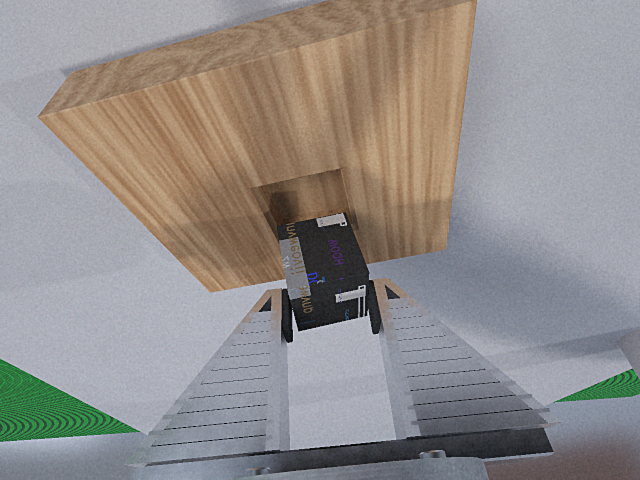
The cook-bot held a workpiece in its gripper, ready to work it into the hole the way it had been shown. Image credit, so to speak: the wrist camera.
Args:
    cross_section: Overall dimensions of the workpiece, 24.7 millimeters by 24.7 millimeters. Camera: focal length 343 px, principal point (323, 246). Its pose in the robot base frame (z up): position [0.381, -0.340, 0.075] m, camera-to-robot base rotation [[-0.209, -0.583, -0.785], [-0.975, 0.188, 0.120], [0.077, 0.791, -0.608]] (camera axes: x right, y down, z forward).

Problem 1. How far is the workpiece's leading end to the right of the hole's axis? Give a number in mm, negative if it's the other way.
1.2

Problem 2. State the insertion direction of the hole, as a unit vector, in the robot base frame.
[0.00, 0.00, -1.00]

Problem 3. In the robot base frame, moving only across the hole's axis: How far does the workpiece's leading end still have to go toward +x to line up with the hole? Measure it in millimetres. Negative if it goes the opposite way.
10.9

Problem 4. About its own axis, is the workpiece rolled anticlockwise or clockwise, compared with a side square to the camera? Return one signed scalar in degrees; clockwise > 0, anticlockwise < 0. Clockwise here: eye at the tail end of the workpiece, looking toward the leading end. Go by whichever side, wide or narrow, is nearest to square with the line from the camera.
5

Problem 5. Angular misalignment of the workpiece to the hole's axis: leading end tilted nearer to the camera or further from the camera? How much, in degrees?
6° further

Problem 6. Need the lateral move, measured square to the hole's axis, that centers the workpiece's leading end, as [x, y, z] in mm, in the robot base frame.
[10.9, -0.9, 0.0]

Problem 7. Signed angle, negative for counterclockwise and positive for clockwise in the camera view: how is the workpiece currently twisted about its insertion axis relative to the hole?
9°

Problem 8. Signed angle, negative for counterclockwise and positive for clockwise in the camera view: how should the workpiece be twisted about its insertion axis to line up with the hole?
-9°

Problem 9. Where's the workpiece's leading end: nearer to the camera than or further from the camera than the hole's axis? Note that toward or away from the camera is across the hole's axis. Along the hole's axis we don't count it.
Further

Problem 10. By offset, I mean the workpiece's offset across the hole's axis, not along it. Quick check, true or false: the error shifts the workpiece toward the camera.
False

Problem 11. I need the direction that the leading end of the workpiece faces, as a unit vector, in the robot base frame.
[-0.07, 0.15, -0.99]

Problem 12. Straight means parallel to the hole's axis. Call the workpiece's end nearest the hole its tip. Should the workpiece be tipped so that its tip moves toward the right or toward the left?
Its tip should move toward the right.

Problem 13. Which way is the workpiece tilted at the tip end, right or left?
Left
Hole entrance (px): (309, 210)
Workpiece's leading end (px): (314, 242)
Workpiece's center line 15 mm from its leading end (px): (322, 273)
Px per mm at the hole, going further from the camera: 1.9
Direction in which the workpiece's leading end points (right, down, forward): [-0.21, -0.71, 0.67]
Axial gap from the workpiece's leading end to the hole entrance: 6.3 mm
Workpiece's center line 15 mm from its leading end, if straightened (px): (317, 276)
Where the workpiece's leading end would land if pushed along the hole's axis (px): (313, 230)
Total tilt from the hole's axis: 10°
